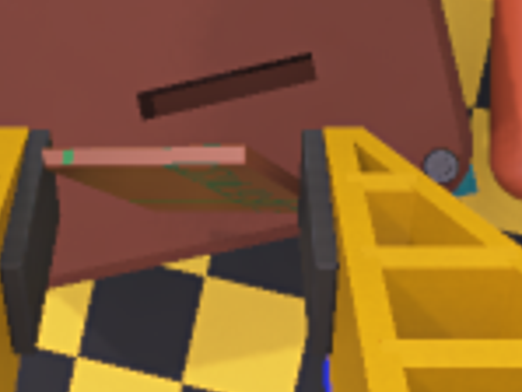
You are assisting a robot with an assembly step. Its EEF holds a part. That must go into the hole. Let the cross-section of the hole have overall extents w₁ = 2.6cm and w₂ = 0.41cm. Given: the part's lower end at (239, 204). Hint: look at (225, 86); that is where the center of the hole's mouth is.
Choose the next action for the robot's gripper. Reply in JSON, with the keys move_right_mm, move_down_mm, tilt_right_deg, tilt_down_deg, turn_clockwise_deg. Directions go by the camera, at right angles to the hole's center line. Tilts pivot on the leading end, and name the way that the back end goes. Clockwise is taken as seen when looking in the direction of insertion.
{"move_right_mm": -3.3, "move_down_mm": -16.2, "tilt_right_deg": 14, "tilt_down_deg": 13, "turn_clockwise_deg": -13}
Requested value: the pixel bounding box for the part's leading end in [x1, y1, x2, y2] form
[156, 196, 327, 213]
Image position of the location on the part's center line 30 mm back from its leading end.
(146, 159)
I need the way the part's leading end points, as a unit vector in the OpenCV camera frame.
[0.35, 0.22, 0.91]
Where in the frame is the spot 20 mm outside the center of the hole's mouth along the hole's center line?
(207, 80)
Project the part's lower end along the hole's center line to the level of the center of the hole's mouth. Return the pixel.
(248, 199)
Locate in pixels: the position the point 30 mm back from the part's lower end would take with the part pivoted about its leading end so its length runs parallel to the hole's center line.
(209, 222)
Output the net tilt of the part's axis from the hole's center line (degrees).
19°
